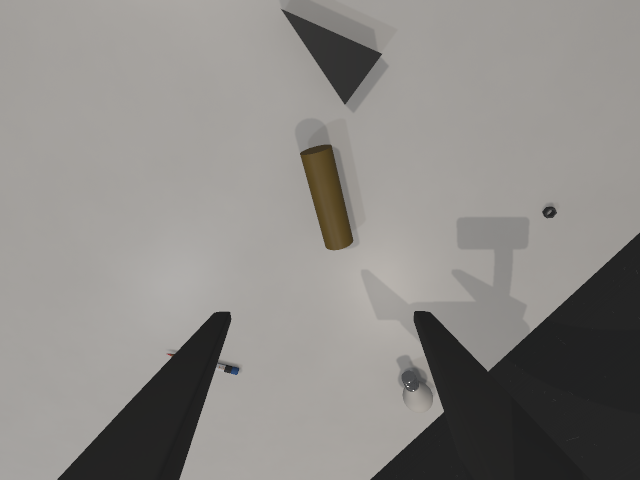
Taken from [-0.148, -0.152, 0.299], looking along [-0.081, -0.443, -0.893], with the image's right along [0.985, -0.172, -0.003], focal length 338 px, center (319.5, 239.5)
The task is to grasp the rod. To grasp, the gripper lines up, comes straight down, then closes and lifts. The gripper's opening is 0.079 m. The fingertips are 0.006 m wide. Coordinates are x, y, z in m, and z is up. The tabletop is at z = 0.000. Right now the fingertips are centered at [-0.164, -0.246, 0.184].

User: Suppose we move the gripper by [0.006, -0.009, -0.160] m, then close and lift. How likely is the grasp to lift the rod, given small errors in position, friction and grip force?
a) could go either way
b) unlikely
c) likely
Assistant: b
